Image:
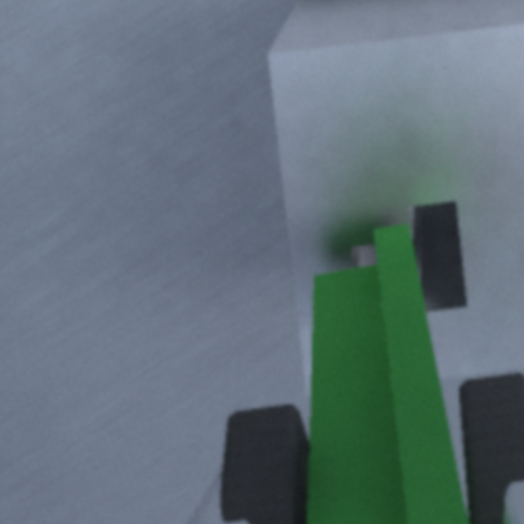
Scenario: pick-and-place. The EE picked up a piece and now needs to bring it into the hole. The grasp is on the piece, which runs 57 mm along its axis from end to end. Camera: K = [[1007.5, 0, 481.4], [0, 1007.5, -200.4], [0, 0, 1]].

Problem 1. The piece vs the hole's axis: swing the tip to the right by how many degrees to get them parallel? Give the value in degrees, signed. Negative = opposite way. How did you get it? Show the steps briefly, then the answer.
Tip at [364, 277]
30 mm back along its center line: [376, 424]
If it were straight, that would be at [344, 439]
The difference has a component of 30.7 px to the right
At about 10.71 px/mm, that's 30.7 / 10.71 = 2.9 mm
Its tail end leans asin(2.9 / 30) = 6° that way, so its tip points to the left
=> +6
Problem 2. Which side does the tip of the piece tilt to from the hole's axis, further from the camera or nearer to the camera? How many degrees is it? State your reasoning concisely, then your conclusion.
If it were straight, the piece would be seen about 27° from end-on
It's seen about 25° from end-on
Its tail end leans 27 - 25 = 2° nearer to the camera, so its tip points further from the camera
=> further, 2°
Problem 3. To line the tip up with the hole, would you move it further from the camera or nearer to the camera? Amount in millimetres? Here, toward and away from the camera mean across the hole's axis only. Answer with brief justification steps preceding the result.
Tip at [364, 277], hole at [407, 260]
Gap along the axis ≈ 2.4 mm
Pushed straight in, it lands at [365, 267]
Its miss has a component of 9.1 px further from the camera
Scale that way ≈ 7.85 px/mm
Offset = 9.1 / 7.85 = 1.2 mm
=> nearer, 1.2 mm
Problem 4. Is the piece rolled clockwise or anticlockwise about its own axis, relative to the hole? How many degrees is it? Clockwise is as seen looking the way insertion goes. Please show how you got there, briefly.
Across its tip, its midline runs from [321, 285] to [406, 270]
Matched to the hole, that would run from [321, 285] to [406, 270]
So it's rolled about 0°
=> 0°
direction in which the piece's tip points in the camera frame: [-0.15, 0.01, 0.99]
